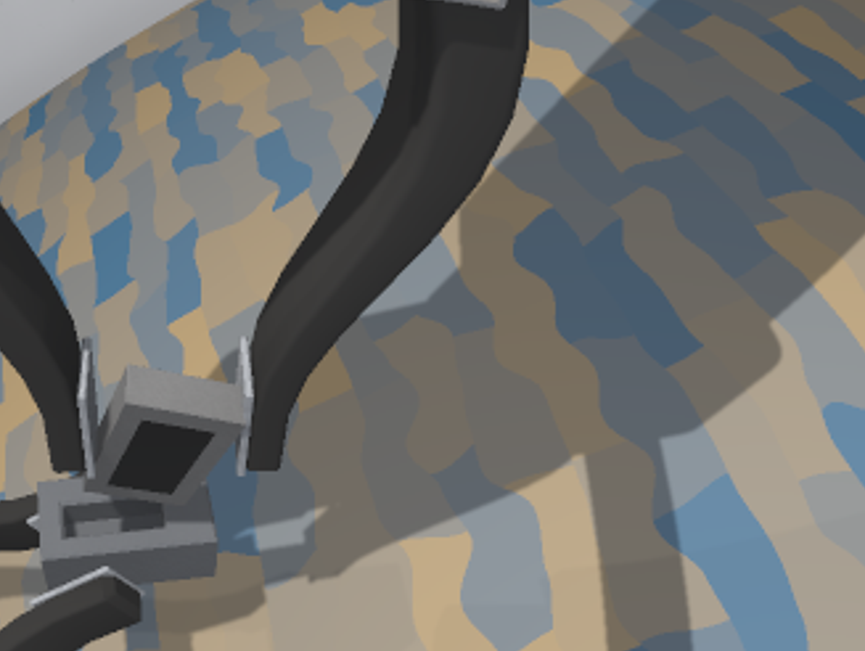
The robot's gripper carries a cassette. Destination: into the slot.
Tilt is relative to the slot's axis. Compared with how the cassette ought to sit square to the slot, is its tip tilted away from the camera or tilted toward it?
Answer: Away from the camera

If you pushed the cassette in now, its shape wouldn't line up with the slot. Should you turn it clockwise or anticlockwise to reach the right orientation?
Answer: Turn it anticlockwise.

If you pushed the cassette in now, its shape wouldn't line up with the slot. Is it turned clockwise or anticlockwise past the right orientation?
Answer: It's turned clockwise past it.

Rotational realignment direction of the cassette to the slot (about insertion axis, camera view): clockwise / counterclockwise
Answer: counterclockwise

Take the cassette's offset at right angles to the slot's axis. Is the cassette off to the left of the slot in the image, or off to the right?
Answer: It's off to the right.

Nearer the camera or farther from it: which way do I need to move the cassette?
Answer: Farther from it.

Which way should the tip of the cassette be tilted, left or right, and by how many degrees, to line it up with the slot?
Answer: Right, 16 degrees

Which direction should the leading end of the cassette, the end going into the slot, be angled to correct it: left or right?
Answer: right

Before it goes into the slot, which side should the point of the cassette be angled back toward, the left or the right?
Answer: It should be angled back toward the right.
